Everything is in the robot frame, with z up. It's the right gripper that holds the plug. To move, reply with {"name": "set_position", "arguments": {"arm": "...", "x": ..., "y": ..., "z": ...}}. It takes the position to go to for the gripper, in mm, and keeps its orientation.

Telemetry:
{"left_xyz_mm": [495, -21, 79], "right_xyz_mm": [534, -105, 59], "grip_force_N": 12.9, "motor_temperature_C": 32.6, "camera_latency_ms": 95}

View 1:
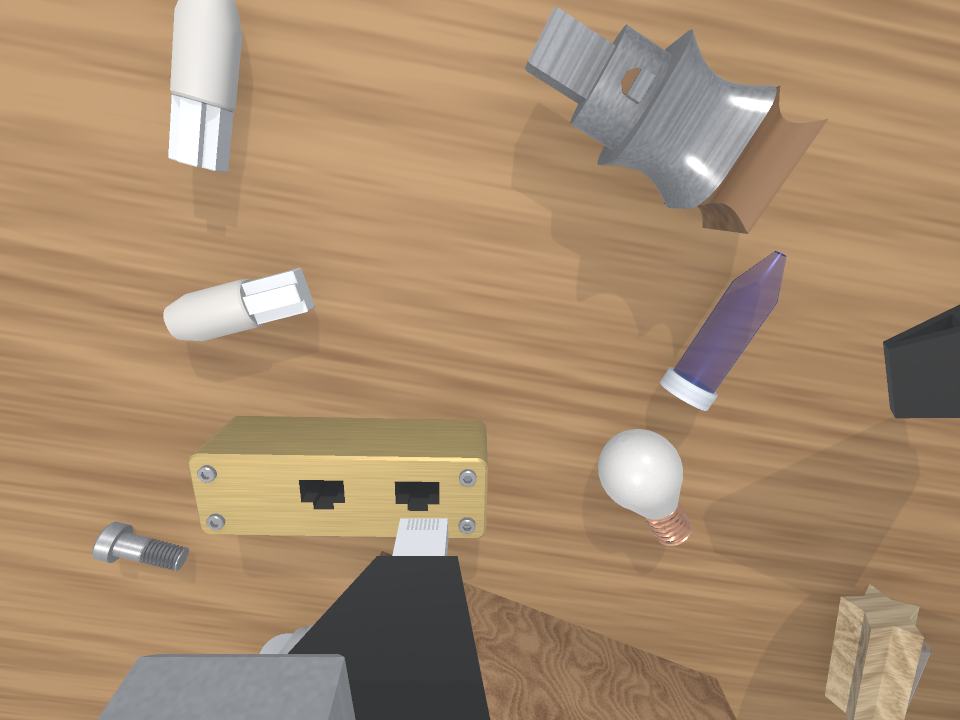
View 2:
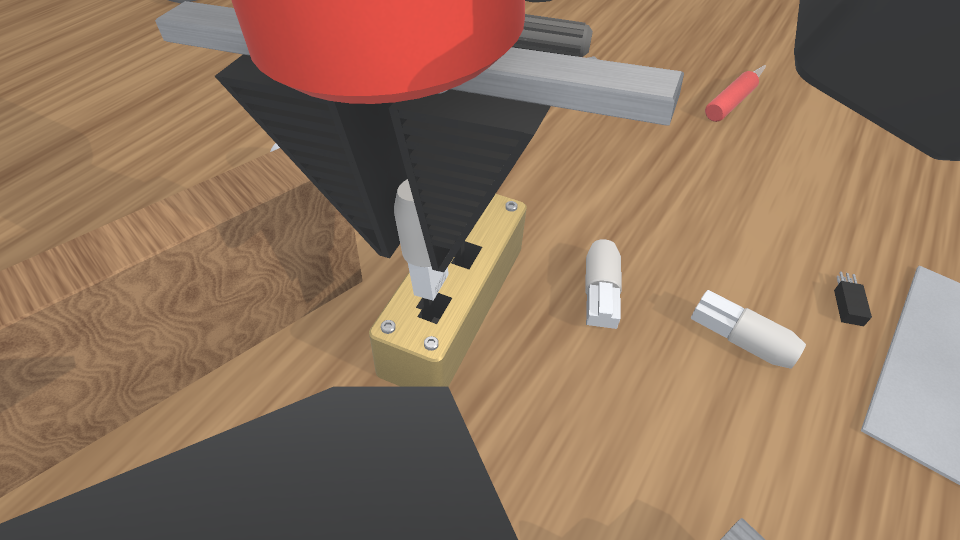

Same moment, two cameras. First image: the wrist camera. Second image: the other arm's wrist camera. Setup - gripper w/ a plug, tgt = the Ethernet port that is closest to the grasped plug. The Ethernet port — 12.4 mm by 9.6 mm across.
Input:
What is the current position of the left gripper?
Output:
[495, -21, 79]

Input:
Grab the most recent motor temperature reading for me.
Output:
32.6 C
